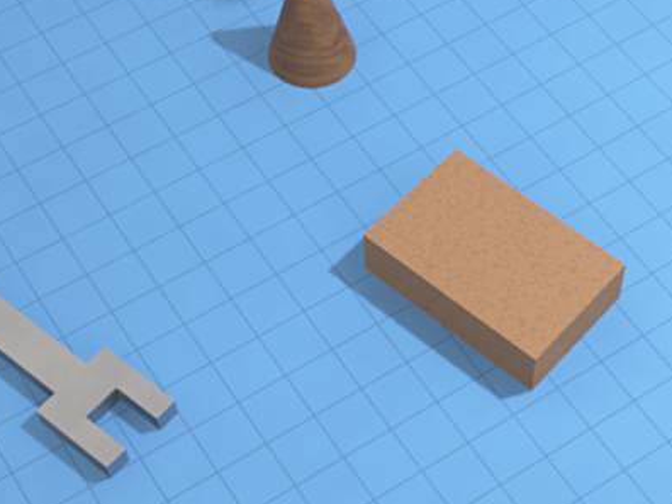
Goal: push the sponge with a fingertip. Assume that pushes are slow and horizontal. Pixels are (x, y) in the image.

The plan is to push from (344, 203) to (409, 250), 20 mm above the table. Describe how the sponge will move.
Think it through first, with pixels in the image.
In the image, it goes mostly right.
The center of mass is at (492, 266). Projected to the push's height, it's at (493, 257).
The push's line passes below the center of mass.
Pushing right, below the center of mass, turns it counterclockwise.
Answer: It slides, and turns counterclockwise by about 15° (seen from above).
